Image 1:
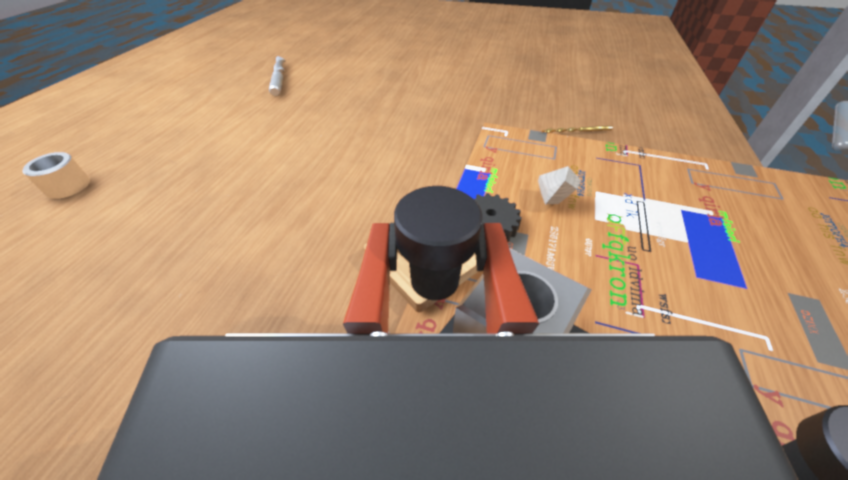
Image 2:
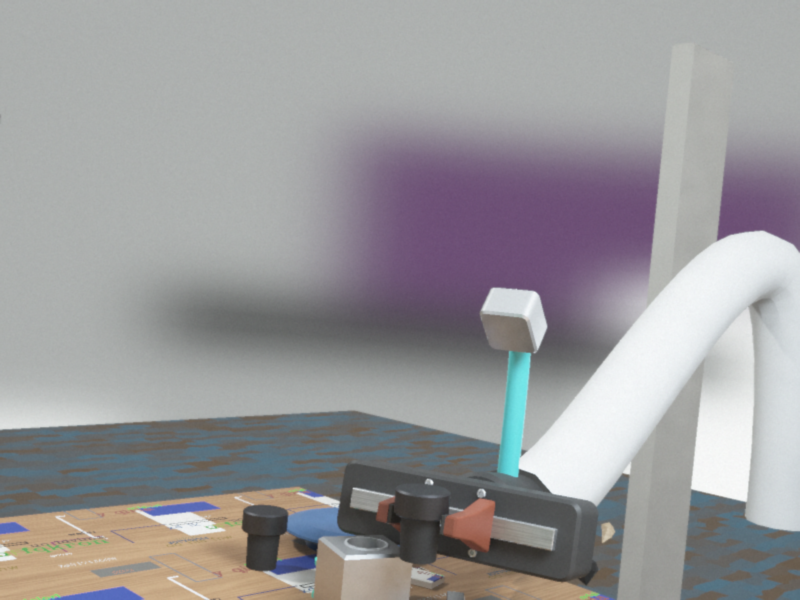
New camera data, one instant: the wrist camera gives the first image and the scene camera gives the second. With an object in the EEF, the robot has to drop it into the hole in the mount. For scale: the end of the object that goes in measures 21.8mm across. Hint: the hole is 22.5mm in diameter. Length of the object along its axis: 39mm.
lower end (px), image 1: [434, 280]
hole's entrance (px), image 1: [526, 295]
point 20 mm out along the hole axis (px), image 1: [537, 264]
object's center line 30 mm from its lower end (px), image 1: [437, 229]
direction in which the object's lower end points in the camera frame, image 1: [0.00, 0.70, 0.72]
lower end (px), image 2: [417, 558]
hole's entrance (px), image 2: [366, 542]
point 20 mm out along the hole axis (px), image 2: [369, 508]
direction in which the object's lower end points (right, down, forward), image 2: [-0.08, 1.00, 0.03]
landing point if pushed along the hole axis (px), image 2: [417, 559]
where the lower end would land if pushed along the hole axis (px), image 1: [434, 280]
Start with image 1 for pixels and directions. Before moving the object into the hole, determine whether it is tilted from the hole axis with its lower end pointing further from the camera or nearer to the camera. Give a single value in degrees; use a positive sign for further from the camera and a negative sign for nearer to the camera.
-1
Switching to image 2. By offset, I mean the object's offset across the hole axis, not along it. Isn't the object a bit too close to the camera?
Yes
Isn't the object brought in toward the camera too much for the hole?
Yes
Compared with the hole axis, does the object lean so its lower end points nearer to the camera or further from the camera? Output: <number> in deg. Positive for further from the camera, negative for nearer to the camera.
0
